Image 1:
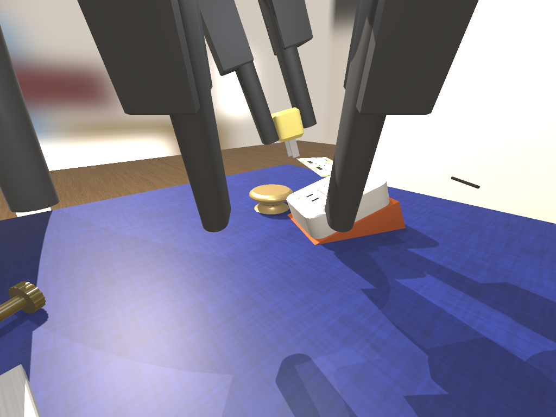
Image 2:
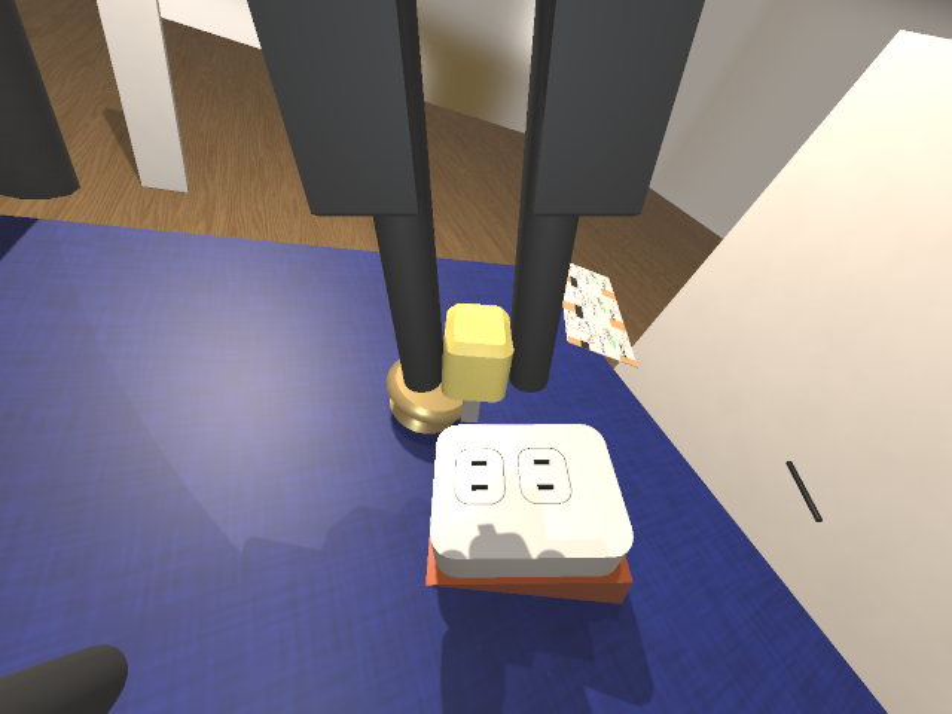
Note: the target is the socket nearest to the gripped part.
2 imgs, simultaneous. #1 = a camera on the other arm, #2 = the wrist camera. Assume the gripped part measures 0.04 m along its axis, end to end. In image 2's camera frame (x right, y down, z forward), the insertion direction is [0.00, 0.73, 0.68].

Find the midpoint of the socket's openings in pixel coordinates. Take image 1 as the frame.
[312, 197]

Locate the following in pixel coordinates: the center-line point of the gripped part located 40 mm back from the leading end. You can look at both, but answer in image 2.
[479, 323]

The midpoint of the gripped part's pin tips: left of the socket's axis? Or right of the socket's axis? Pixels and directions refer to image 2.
left

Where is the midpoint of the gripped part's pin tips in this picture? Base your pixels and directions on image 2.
[469, 409]

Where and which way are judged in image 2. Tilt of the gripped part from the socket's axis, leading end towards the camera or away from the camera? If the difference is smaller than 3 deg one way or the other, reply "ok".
towards

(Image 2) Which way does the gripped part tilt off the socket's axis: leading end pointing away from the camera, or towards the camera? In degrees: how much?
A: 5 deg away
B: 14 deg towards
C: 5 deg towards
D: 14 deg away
C

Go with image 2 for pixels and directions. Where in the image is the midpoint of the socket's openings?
[479, 474]

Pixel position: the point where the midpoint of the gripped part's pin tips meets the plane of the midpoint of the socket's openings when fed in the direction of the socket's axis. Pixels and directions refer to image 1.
[307, 198]

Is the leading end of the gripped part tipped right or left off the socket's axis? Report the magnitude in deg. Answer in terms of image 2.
left, 5 deg

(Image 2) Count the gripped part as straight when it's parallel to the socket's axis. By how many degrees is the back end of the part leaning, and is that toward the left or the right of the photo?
5°, toward the right.

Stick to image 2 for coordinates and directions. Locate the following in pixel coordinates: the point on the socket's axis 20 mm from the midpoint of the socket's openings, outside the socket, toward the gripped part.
[479, 451]

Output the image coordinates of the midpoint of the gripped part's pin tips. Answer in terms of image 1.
[293, 156]

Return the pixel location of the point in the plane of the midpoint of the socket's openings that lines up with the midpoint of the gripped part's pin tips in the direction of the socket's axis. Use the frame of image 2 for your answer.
[470, 470]

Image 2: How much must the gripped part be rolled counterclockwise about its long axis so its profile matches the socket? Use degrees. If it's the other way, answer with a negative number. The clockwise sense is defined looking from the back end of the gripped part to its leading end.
1

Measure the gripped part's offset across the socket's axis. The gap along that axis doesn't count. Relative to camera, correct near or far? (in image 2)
Near

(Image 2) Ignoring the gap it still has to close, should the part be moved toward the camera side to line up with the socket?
Yes

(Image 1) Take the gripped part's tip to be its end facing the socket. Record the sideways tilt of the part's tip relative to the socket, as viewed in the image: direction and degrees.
Left, 4°

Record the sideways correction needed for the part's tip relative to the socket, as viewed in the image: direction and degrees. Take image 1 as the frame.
Right, 4°
